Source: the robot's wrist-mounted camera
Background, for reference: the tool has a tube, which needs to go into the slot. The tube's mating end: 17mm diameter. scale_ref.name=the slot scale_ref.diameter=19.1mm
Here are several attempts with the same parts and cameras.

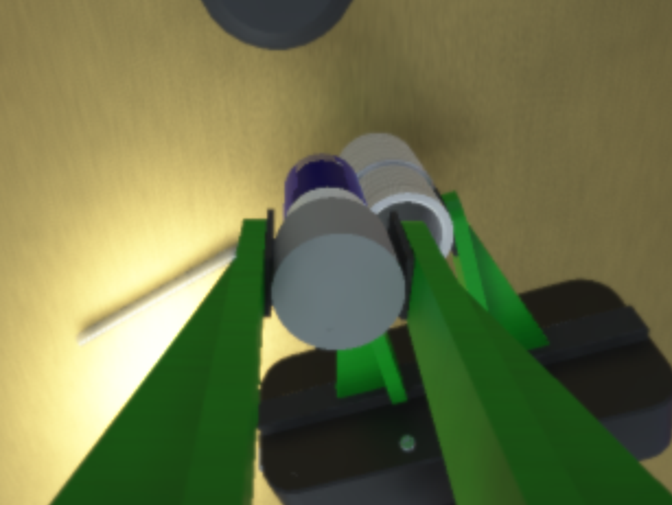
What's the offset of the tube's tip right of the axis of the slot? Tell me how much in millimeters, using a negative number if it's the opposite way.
-15
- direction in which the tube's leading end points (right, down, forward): [-0.01, -0.36, 0.93]
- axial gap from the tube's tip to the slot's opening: 7 mm

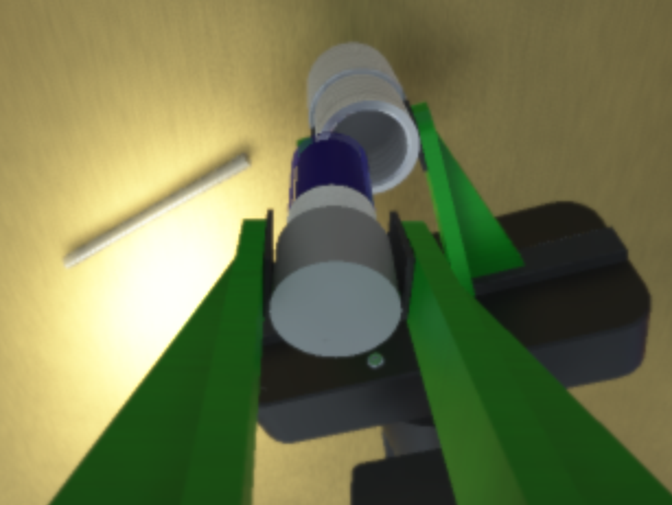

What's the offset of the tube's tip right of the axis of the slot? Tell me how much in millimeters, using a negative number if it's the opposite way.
-9
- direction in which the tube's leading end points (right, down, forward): [0.04, -0.54, 0.84]
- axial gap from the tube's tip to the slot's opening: 8 mm

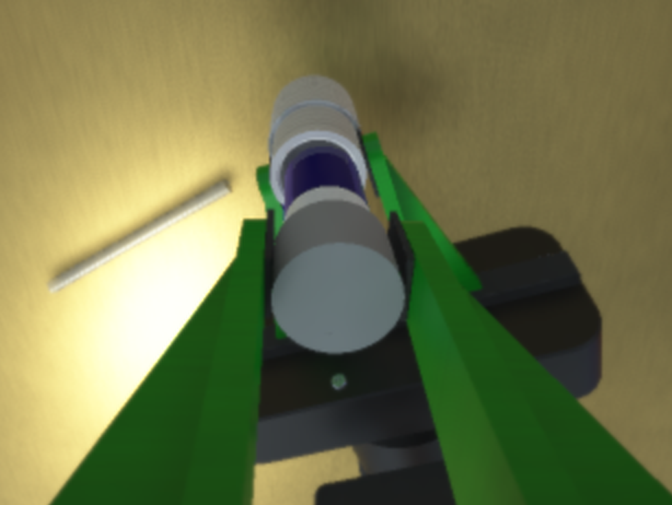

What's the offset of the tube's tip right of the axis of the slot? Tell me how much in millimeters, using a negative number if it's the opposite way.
+1
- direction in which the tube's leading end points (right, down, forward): [0.00, -0.42, 0.91]
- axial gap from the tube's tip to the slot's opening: 13 mm

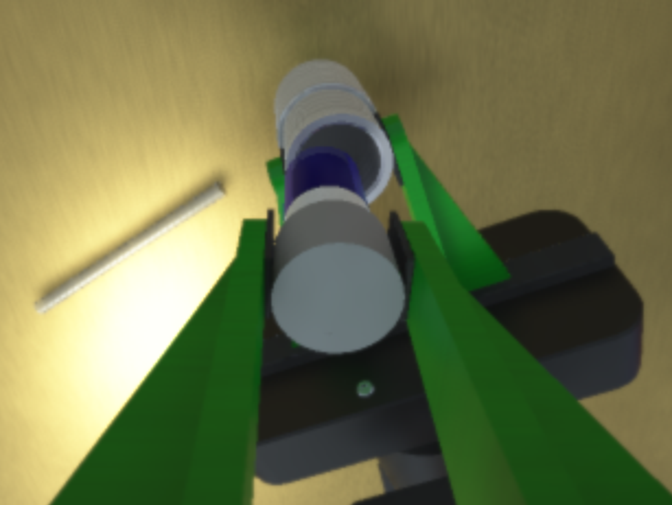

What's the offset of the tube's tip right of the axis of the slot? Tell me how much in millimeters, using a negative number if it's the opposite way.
-5
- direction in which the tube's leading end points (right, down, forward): [0.00, -0.42, 0.91]
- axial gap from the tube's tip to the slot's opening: 0 mm
